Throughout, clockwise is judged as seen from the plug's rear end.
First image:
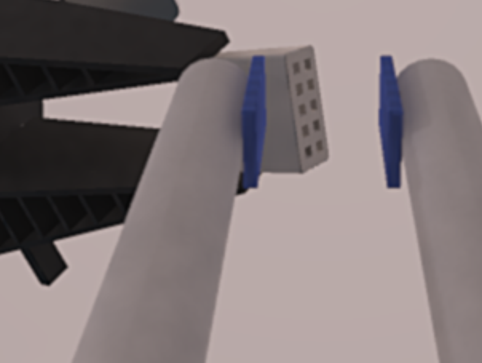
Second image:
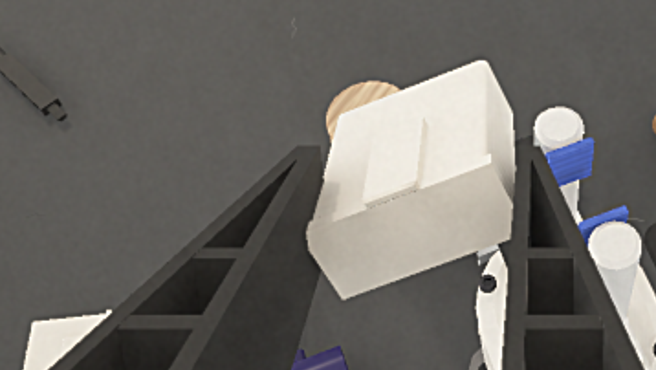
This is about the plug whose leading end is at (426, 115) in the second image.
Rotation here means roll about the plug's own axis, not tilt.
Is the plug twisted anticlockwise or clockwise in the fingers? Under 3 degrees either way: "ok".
Anticlockwise

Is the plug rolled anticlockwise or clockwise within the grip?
Anticlockwise

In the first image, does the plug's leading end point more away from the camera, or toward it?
Toward
